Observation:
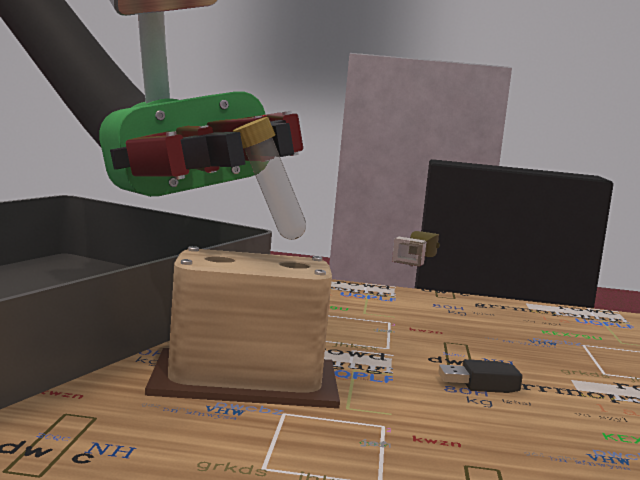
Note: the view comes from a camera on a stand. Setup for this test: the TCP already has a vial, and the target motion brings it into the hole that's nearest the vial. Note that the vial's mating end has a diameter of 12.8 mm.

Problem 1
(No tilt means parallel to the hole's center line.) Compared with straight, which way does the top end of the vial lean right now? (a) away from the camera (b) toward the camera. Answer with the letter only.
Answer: b
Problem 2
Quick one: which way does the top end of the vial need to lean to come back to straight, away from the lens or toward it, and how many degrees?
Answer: Away from the lens, 3.3°
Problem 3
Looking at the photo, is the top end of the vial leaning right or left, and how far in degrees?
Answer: Left, 26.5°
